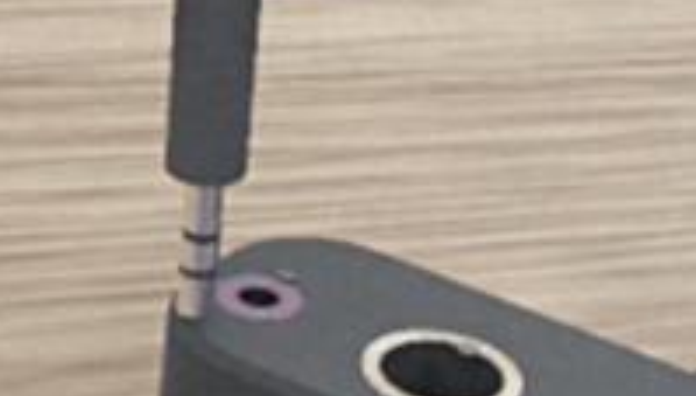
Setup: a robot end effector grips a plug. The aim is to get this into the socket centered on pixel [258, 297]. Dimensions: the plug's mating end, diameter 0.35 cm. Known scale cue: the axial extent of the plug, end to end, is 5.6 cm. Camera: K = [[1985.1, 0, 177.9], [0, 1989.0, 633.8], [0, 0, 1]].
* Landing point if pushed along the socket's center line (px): (195,314)
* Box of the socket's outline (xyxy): [236, 286, 280, 308]
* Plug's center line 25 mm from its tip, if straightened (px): (225,44)
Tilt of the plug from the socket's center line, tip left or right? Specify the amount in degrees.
Right, 2.0°
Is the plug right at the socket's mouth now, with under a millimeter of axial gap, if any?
Yes
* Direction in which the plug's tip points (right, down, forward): [-0.06, 0.78, 0.63]
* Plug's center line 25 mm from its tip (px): (214,44)
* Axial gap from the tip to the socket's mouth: 0.000 m
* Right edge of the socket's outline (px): (280,300)
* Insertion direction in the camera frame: [-0.09, 0.78, 0.62]
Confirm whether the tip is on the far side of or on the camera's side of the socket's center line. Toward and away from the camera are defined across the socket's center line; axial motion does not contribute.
Camera's side
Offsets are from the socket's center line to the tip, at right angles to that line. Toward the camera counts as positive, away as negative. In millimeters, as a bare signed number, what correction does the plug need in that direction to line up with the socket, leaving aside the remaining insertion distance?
-4
